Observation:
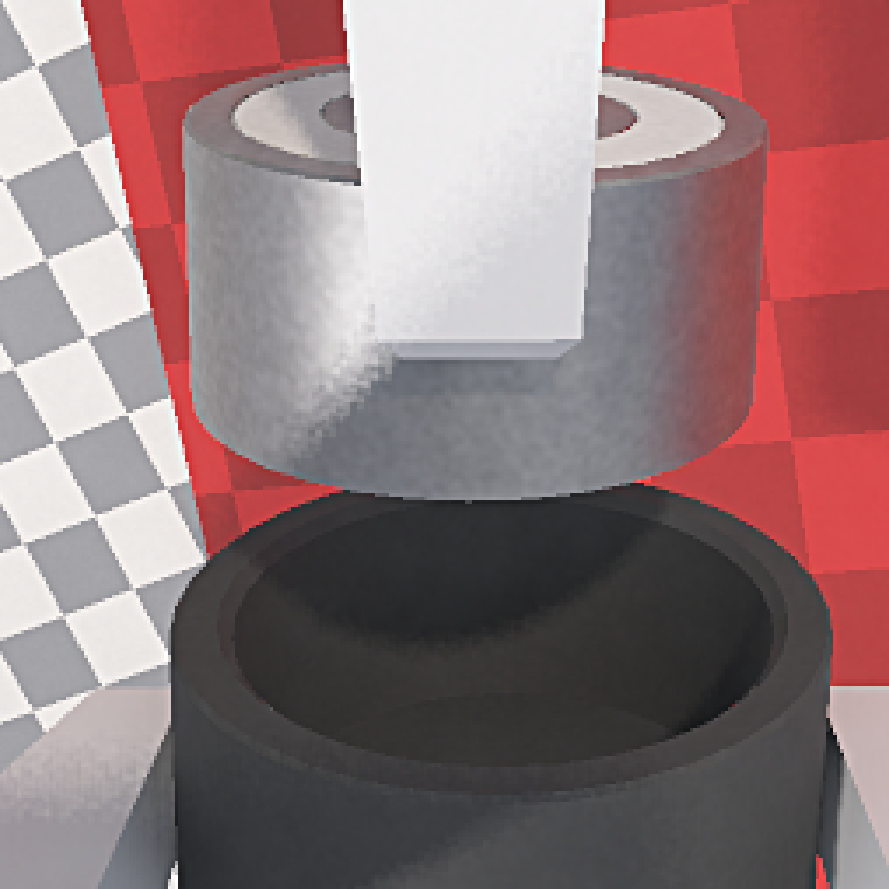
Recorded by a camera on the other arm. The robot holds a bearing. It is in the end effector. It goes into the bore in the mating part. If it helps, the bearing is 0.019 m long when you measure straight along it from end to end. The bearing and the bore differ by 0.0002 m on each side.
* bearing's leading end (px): [477, 380]
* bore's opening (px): [506, 602]
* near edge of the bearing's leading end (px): [472, 501]
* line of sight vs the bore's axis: 61 degrees
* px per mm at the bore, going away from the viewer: 6.7
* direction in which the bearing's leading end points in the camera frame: [-0.03, 0.97, 0.25]
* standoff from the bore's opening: 18 mm
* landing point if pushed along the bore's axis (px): [474, 607]
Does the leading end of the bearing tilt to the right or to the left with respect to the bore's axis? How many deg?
0 degrees
